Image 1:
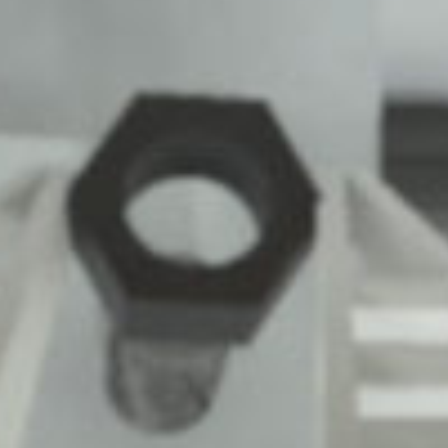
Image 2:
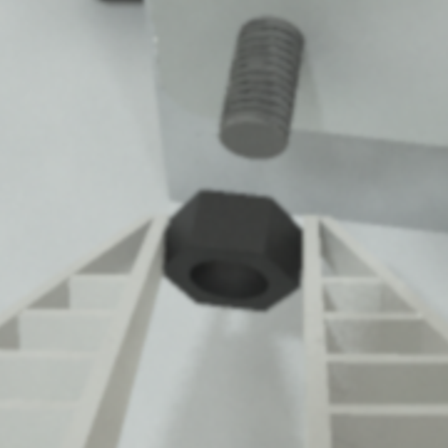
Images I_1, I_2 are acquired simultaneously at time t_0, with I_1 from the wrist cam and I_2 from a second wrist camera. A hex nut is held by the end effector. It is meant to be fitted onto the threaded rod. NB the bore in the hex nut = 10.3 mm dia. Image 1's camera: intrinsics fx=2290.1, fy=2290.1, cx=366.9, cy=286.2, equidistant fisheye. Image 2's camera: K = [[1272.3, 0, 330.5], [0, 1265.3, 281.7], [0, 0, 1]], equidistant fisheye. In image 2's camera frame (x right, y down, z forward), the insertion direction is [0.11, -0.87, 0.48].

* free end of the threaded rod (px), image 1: (176, 307)
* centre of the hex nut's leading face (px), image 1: (188, 242)
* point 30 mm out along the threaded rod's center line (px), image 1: (208, 149)
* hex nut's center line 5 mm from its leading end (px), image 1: (193, 216)
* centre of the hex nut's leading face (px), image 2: (238, 224)
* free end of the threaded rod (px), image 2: (252, 141)
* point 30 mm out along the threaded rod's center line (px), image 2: (218, 336)
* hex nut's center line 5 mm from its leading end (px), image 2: (232, 256)
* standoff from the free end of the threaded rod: 13.4 mm
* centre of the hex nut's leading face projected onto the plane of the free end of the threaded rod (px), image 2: (252, 141)
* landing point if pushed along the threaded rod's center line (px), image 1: (176, 306)
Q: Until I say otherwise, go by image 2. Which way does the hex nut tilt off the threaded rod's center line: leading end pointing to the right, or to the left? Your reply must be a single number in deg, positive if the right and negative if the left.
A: 0
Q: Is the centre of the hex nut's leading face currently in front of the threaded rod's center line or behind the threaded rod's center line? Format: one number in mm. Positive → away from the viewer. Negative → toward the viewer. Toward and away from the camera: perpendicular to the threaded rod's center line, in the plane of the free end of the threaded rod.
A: 0.0
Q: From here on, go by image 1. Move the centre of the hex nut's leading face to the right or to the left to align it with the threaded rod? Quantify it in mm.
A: 0.1 mm right
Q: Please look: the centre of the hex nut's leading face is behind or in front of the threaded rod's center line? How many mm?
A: 0.0 mm
